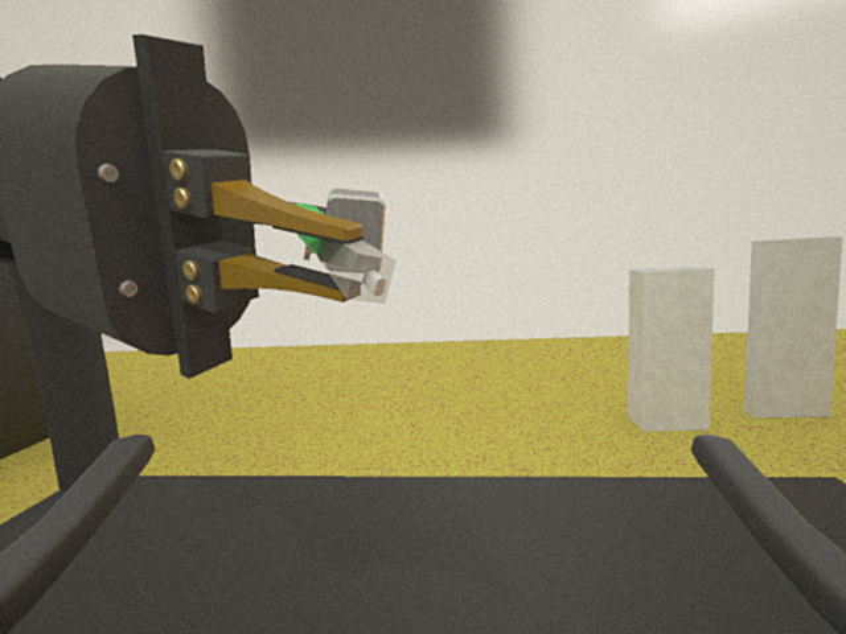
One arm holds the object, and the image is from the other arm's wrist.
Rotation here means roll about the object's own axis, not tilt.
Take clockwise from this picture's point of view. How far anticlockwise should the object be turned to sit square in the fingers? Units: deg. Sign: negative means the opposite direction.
13
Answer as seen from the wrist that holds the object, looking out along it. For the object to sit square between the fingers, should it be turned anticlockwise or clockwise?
Clockwise
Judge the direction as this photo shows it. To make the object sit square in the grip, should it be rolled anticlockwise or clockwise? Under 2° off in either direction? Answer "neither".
Anticlockwise
